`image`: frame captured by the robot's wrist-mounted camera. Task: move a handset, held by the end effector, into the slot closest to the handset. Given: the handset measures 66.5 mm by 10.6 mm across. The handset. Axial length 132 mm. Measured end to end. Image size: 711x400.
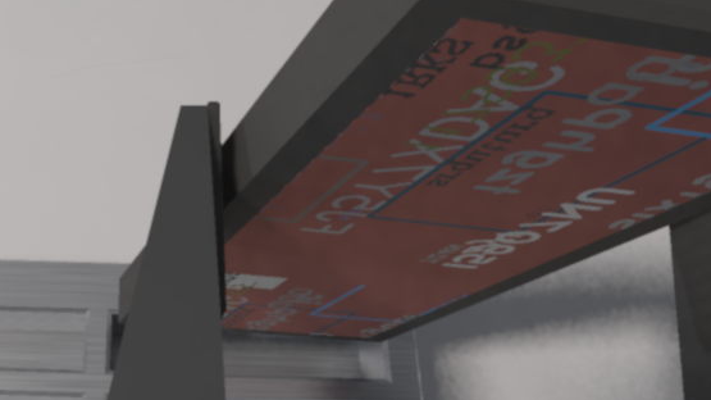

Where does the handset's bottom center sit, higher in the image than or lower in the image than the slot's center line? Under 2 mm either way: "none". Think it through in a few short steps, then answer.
Bottom at x=250, y=312, slot at x=246, y=345
Gap along the axis ≈ 14.7 mm
Pushed straight in, it lands at x=242, y=326
Its miss has a component of 19.0 px toward the top of the picture
Scale that way ≈ 3.87 px/mm
Offset = 19.0 / 3.87 = 4.9 mm
Answer: higher
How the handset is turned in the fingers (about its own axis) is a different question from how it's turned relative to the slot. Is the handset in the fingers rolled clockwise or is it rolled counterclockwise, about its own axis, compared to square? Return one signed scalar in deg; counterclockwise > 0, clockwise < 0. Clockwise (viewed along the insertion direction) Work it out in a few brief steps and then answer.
Across its bottom, its midline runs from x=250, y=296 to x=251, y=329
Square in the fingers, that would run from x=250, y=296 to x=251, y=329
So it's rolled about 0°
Answer: 0
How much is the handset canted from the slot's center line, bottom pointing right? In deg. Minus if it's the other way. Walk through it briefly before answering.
Bottom at x=250, y=312
50 mm back along its center line: x=346, y=248
If it were straight, that would be at x=290, y=247
The difference has a component of 58.5 px right
At about 5.36 px/mm, that's 58.5 / 5.36 = 10.9 mm
Its top leans asin(10.9 / 50) = 13° that way, so its bottom points left
Answer: -13
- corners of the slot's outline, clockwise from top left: x=111, y=313, x=381, y=321, x=387, y=378, x=109, y=370
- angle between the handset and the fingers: 90°
